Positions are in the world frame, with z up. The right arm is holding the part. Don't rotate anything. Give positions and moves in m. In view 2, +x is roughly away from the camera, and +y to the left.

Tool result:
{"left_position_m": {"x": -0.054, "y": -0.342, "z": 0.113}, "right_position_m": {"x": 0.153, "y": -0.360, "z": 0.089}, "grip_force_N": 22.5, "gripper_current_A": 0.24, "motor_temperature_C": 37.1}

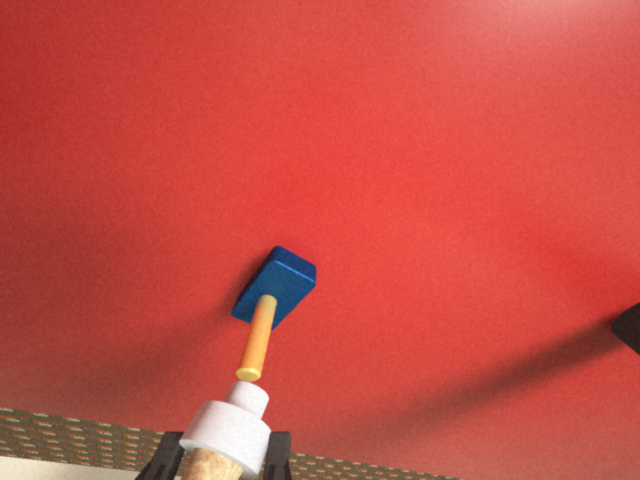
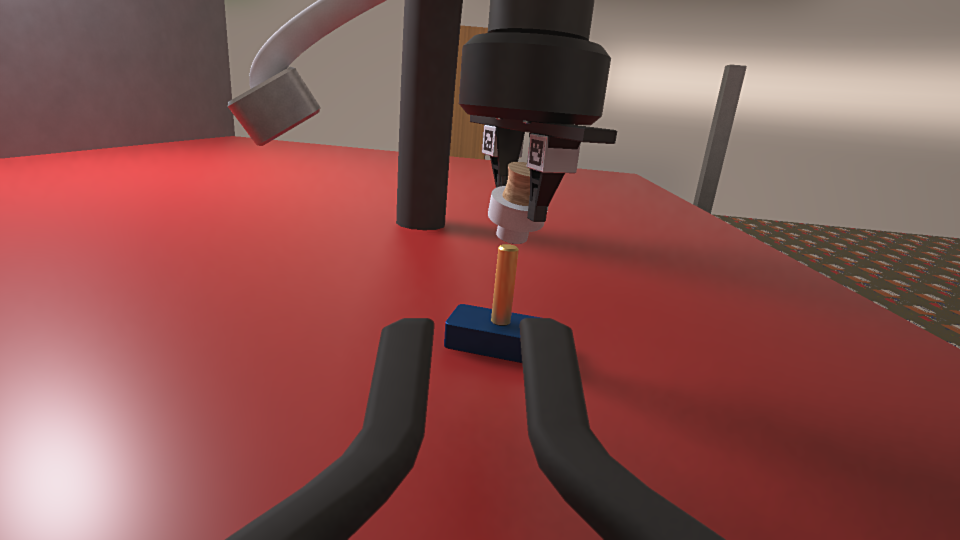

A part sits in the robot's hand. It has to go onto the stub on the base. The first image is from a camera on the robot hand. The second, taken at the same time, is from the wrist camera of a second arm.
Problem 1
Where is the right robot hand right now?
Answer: {"x": 0.153, "y": -0.360, "z": 0.089}
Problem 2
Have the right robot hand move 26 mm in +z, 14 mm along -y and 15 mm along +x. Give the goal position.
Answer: {"x": 0.168, "y": -0.374, "z": 0.115}
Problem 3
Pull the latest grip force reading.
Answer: 22.5 N
